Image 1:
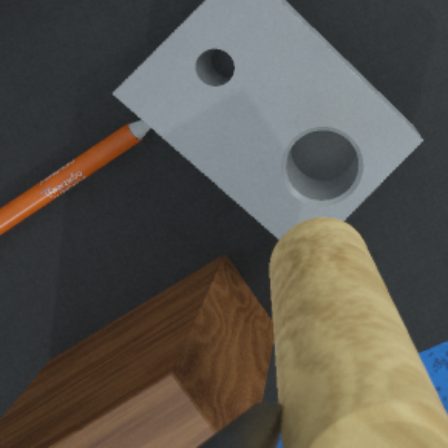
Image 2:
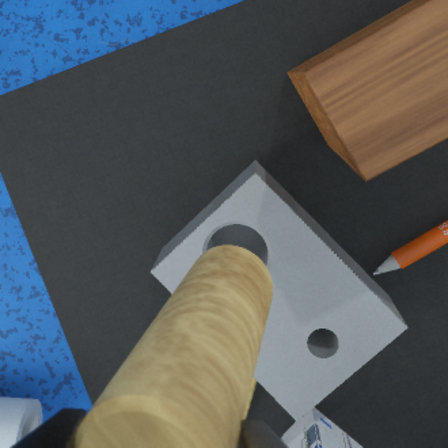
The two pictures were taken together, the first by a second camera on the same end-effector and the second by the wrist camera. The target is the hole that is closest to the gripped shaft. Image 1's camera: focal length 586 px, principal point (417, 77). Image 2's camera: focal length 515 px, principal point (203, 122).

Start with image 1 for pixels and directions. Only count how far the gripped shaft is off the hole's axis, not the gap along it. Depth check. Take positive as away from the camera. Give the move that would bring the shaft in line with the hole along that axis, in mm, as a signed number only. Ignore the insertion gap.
-14

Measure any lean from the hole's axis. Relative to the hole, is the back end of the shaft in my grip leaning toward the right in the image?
Yes

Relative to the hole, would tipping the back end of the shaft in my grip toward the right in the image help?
No

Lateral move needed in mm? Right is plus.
-1 mm

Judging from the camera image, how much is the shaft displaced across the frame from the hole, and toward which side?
1 mm toward the right

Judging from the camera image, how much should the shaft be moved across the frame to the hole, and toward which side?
1 mm toward the left
